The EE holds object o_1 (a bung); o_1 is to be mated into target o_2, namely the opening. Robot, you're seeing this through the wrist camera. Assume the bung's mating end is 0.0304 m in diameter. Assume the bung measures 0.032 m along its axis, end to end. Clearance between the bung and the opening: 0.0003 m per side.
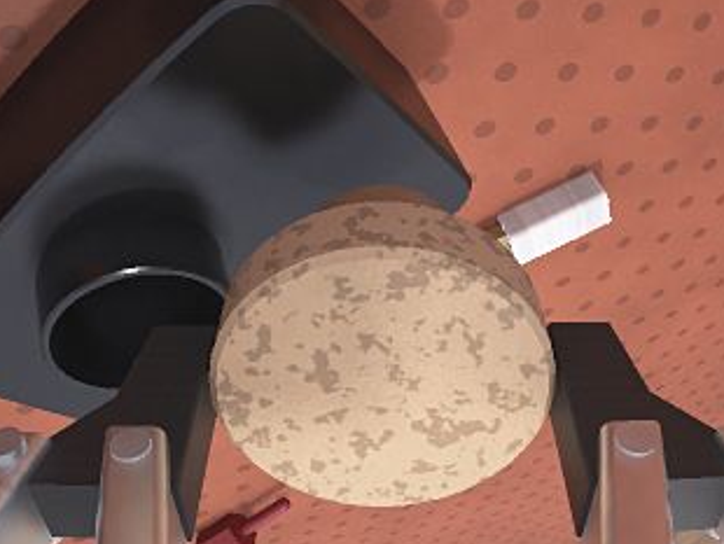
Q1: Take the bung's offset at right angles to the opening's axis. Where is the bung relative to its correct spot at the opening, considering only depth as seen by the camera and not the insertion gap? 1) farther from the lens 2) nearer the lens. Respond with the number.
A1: 2

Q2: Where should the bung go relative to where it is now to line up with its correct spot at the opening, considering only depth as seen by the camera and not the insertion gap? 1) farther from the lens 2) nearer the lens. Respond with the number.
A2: 1

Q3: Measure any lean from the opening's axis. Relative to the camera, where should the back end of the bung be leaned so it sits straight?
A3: Away from the camera

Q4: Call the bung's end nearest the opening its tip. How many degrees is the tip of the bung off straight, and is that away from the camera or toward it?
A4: 20.6°, away from the camera

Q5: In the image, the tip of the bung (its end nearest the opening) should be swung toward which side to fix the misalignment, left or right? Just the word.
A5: left

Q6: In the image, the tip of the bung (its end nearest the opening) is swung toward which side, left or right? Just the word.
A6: right
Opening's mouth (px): [140, 336]
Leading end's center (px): [381, 257]
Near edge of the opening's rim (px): [111, 281]
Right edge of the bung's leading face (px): [462, 247]
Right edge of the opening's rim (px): [228, 307]
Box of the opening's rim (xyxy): [48, 274, 230, 388]
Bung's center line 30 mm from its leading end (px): [382, 389]
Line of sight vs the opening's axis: 54.1 degrees
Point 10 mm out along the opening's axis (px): [151, 386]
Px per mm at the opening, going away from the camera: 3.6
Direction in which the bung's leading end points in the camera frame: [-0.03, -0.65, 0.76]
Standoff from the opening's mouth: 6.7 mm
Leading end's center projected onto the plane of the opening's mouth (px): [367, 226]
